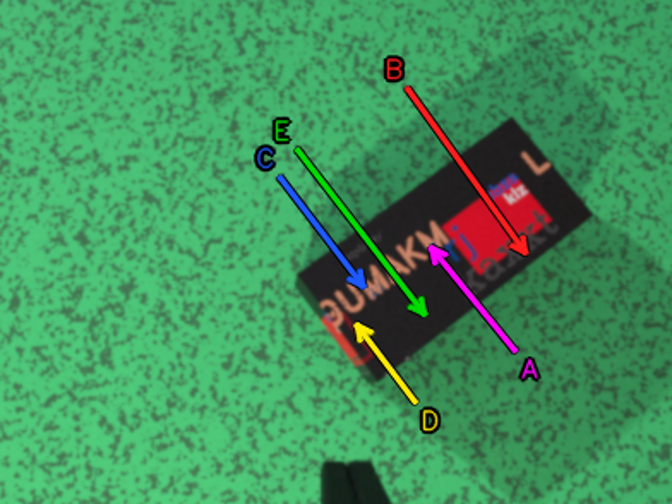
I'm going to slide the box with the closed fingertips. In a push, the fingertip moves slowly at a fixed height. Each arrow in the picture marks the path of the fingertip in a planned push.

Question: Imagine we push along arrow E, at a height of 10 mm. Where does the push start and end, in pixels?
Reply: From (297, 149) to (424, 313)

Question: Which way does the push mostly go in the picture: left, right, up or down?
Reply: down

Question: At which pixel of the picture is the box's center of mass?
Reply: (438, 252)

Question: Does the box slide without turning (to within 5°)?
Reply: No
